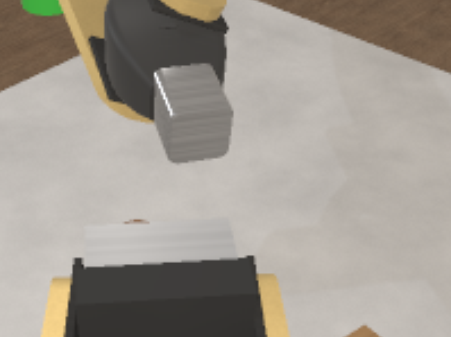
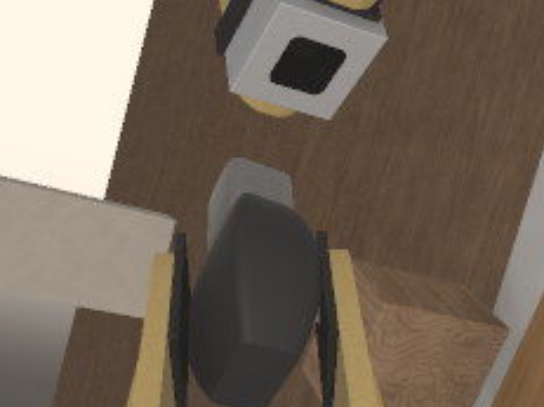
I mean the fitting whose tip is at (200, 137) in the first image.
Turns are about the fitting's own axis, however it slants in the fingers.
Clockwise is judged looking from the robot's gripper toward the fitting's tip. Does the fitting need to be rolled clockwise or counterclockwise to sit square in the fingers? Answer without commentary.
counterclockwise
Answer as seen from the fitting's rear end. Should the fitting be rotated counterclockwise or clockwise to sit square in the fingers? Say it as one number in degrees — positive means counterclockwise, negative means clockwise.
24
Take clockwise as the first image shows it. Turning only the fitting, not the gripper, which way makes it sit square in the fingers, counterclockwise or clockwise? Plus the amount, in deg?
clockwise, 24°
